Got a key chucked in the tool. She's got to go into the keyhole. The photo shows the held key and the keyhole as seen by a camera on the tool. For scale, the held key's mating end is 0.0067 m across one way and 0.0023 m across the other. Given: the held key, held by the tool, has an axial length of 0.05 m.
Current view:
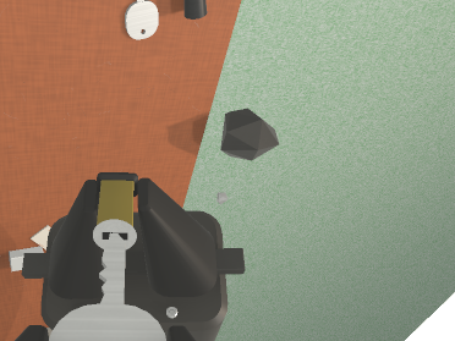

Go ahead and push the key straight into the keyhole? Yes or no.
No. Tilt the key's tail end 10° towards the camera, pivoting on its leading end. Shift the key 0.35 cm away from the camera. Then push it straight in.
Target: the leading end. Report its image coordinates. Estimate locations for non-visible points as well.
(113, 235)
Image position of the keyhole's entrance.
(114, 236)
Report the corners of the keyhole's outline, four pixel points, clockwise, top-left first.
(101, 232), (127, 232), (127, 239), (102, 239)
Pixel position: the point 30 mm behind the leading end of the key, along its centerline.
(108, 337)
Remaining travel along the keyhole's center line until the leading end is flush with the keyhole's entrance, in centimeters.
0.37 cm
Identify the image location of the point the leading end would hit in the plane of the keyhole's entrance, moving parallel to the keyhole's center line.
(114, 226)
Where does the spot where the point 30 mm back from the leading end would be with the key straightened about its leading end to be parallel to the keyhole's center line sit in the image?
(108, 325)
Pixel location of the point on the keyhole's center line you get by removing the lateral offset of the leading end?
(114, 244)
